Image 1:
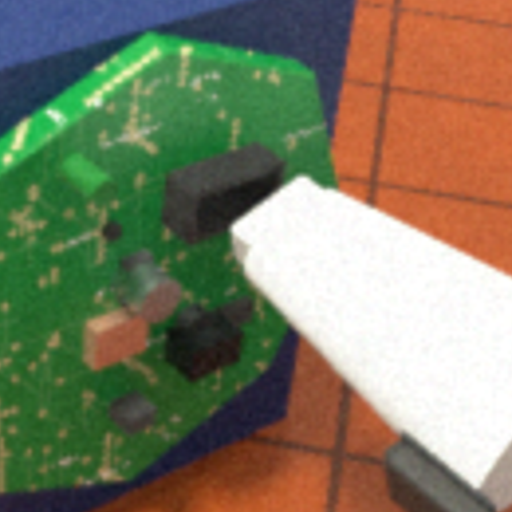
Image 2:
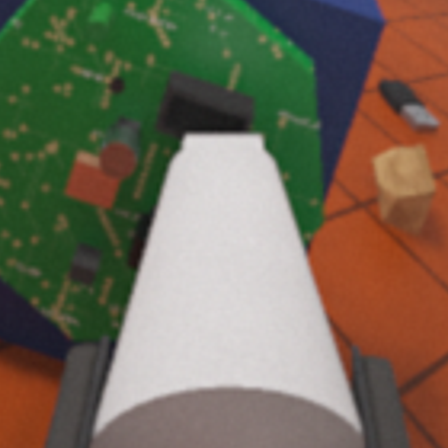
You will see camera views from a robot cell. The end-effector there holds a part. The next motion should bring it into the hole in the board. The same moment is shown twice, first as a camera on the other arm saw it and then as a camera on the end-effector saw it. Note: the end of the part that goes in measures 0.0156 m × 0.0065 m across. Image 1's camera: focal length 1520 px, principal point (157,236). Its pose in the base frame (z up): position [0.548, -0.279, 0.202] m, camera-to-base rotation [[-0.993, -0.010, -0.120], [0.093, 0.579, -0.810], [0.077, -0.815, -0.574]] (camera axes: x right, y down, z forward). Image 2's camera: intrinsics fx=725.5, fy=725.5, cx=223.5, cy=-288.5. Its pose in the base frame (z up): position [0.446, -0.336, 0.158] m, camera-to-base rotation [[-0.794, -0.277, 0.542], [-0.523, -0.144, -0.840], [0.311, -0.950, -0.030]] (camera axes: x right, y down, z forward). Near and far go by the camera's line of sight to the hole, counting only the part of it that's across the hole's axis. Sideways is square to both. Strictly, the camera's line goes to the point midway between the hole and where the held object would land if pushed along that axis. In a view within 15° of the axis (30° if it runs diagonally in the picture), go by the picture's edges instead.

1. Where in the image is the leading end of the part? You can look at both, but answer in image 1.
(267,215)
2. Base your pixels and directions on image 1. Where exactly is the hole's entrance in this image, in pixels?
(237,203)
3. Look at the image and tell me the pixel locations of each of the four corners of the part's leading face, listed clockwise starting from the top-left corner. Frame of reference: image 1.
(230,227), (299,177), (302,204), (234,254)
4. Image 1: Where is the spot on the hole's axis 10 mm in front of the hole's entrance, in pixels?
(279,235)
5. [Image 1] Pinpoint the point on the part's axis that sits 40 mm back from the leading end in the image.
(457,353)
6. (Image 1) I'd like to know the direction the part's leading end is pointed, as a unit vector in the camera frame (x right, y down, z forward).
[-0.64, -0.50, 0.58]
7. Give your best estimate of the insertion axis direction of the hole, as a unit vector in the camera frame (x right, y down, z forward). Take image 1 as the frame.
[-0.60, -0.50, 0.63]
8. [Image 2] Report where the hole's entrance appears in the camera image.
(204,122)
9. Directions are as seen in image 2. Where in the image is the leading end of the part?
(222,150)
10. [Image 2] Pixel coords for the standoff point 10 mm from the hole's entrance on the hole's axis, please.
(201,153)
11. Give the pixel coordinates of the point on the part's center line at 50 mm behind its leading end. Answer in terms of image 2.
(227,392)
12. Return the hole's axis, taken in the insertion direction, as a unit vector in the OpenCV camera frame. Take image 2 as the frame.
[0.03, -0.02, 1.00]
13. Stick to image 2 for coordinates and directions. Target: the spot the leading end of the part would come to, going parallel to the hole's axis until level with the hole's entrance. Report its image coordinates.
(223,144)
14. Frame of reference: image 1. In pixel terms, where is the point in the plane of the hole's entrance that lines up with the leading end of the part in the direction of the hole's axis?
(260,210)
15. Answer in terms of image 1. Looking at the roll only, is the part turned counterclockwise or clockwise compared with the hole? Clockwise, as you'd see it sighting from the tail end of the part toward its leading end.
Counterclockwise
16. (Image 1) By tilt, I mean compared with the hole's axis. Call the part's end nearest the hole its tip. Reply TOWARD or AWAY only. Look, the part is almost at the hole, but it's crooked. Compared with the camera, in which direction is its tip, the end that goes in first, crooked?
TOWARD
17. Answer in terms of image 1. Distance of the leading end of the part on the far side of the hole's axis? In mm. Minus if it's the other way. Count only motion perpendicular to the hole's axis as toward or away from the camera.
6
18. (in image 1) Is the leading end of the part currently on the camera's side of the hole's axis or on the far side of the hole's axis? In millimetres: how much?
Far side, 6 mm
